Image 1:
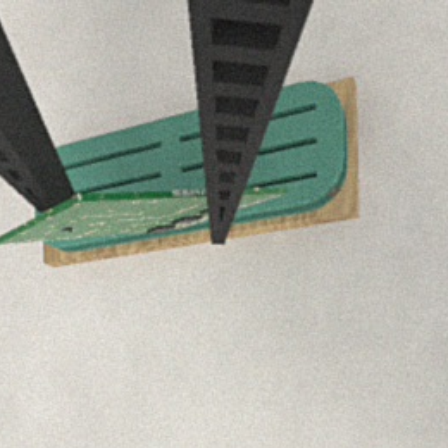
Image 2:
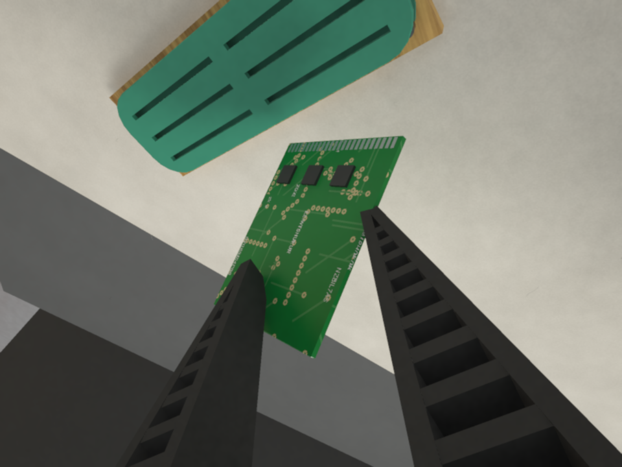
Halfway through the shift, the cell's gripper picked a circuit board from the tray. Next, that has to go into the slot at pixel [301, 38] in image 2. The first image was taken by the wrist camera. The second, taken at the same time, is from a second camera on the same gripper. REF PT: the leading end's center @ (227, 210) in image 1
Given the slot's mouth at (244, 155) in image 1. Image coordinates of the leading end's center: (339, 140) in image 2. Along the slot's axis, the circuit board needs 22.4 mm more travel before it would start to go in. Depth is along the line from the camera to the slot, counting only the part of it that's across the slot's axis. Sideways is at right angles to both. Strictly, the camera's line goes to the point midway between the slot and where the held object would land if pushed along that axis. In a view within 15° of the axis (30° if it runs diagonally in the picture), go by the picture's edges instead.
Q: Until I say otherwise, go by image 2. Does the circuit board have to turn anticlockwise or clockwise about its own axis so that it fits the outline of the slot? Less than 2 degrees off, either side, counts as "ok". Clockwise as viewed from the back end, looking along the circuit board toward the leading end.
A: ok
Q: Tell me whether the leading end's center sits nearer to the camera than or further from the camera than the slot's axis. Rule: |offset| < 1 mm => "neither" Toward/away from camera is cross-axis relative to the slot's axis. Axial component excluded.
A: further
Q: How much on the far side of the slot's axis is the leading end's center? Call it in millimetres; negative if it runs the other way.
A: 10
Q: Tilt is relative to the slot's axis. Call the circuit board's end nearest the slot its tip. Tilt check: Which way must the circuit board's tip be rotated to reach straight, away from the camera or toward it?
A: The tip must be rotated 31° away from the camera.
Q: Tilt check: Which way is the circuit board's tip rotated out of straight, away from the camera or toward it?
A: The tip is rotated 31° toward the camera.
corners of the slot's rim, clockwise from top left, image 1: (179, 167), (316, 136), (316, 143), (179, 173)
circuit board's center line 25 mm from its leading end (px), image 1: (162, 214)
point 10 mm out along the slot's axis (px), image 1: (233, 141)
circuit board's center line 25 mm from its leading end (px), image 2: (308, 210)
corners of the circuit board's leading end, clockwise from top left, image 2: (290, 142), (401, 135), (404, 138), (293, 145)
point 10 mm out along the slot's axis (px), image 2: (291, 50)
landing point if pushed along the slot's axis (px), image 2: (355, 107)
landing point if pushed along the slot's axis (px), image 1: (254, 234)
